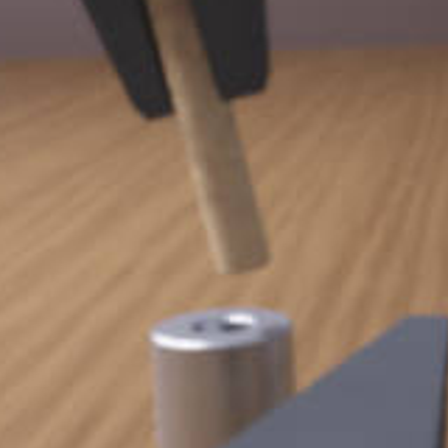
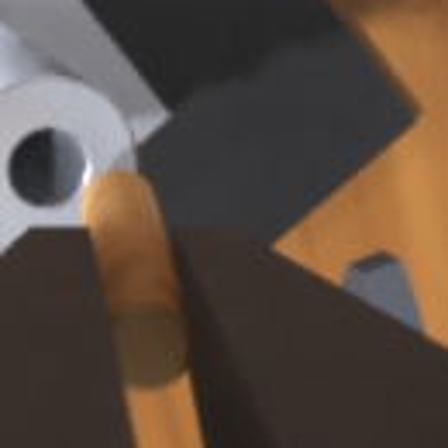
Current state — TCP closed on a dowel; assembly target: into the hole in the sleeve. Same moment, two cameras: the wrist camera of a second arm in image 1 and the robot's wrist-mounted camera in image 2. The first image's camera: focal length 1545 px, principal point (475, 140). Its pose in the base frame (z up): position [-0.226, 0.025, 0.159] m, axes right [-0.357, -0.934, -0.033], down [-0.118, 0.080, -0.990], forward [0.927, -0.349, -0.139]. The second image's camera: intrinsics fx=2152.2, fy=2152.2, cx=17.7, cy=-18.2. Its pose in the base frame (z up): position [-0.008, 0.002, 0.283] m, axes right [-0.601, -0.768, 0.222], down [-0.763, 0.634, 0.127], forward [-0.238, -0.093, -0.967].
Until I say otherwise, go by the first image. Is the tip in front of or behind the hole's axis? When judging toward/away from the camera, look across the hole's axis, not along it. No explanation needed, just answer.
in front
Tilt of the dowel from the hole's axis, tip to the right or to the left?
right
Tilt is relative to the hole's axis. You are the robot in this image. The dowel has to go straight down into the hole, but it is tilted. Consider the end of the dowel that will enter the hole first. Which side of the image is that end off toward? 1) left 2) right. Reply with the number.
2
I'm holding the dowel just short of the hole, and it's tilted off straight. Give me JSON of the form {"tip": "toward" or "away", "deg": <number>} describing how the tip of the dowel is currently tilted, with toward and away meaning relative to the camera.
{"tip": "toward", "deg": 6}
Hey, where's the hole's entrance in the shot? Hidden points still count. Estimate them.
(222, 324)
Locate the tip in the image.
(246, 270)
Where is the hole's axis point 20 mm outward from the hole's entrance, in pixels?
(211, 143)
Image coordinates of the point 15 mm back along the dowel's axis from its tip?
(210, 134)
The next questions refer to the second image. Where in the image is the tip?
(118, 204)
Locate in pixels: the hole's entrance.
(48, 168)
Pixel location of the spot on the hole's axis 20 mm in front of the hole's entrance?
(113, 226)
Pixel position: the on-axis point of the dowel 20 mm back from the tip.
(131, 269)
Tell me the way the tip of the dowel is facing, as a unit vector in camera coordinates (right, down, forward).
[0.00, -0.13, 0.99]
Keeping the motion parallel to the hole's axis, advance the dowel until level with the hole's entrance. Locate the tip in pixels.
(96, 185)
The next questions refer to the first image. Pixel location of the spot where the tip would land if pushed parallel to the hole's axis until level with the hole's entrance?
(249, 330)
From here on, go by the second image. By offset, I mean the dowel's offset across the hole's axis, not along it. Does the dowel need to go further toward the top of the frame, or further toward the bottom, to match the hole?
Further toward the top
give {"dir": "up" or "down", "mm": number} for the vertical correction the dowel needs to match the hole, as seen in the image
{"dir": "up", "mm": 1.6}
